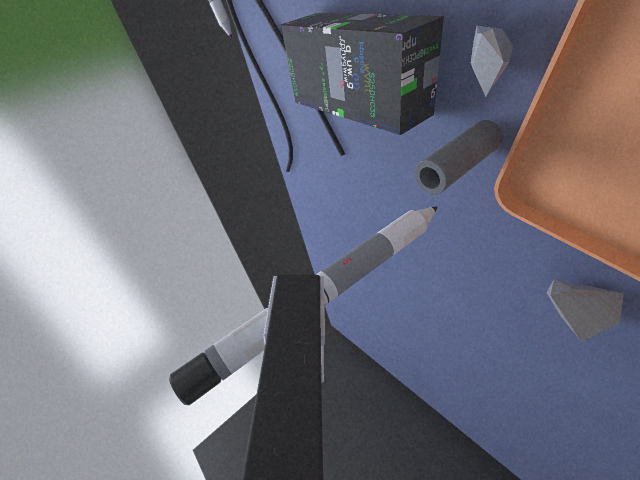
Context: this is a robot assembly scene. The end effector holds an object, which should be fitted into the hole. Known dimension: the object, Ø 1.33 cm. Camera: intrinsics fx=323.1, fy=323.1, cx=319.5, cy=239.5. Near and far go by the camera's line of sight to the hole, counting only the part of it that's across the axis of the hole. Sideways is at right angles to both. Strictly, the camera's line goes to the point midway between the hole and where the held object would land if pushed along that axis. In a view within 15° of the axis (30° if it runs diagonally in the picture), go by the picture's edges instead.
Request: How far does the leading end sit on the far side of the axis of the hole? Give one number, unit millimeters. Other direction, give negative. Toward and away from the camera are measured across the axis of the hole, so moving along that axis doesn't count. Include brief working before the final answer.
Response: Leading end at [436, 207], hole at [429, 178]
Gap along the axis ≈ 27.0 mm
Pushed straight in, it lands at [465, 184]
Its miss has a component of 23.6 px toward the camera
Scale that way ≈ 1.35 px/mm
Offset = 23.6 / 1.35 = 17.5 mm
Answer: -17.5

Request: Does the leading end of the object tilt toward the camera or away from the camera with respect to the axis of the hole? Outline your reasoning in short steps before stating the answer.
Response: Leading end at [436, 207]
50 mm back along its center line: [367, 256]
If it were straight, that would be at [372, 259]
The difference has a component of 1.8 px away from the camera
At about 1.06 px/mm, that's 1.8 / 1.06 = 1.7 mm
Its back end leans asin(1.7 / 50) = 2° that way, so its leading end points toward the camera
Answer: Toward

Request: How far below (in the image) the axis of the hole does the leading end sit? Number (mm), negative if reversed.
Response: 15.5

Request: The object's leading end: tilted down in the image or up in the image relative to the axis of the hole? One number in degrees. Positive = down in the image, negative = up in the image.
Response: 3
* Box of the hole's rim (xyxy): [419, 167, 439, 188]
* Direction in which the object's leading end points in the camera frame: [0.78, -0.50, 0.37]
